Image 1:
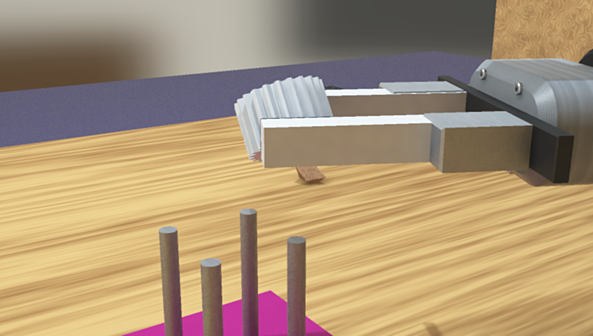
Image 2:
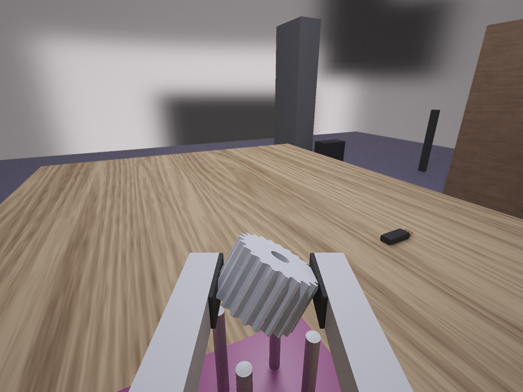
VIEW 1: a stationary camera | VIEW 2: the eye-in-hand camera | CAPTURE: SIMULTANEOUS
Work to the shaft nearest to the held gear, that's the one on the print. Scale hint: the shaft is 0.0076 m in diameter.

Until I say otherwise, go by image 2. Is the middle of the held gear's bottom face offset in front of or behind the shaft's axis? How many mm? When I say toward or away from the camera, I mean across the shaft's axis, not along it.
0.2 mm behind

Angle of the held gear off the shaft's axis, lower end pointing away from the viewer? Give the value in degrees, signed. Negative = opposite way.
-13

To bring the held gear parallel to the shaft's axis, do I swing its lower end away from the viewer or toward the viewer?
away

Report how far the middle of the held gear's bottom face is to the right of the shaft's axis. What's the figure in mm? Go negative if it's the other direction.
4.9

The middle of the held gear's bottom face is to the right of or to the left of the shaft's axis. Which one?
right
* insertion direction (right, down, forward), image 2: [0.00, 0.93, 0.37]
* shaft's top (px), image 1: (296, 239)
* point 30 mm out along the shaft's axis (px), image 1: (296, 167)
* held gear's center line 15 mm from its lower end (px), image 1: (283, 110)
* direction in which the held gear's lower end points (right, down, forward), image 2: [-0.47, 0.87, 0.10]
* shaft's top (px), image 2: (244, 368)
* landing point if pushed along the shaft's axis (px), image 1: (293, 235)

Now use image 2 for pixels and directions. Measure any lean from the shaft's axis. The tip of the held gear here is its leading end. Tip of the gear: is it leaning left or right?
Left.
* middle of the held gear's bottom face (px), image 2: (254, 303)
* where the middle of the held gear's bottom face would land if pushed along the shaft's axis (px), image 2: (254, 367)
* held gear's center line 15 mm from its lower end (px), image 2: (272, 271)
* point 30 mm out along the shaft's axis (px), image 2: (242, 317)
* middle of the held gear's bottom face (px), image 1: (293, 146)

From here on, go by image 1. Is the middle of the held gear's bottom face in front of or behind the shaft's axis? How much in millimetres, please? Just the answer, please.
4.8 mm behind
